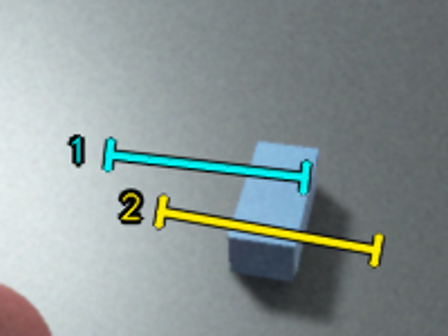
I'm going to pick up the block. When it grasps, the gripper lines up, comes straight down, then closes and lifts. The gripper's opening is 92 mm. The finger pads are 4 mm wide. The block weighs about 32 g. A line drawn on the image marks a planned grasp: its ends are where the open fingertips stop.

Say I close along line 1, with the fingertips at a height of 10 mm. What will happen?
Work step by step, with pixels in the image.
Open fingertips: [109, 154] and [305, 177]
Way in: a finger hits the block at [308, 155].
Answer: A finger hits the block on the way in.
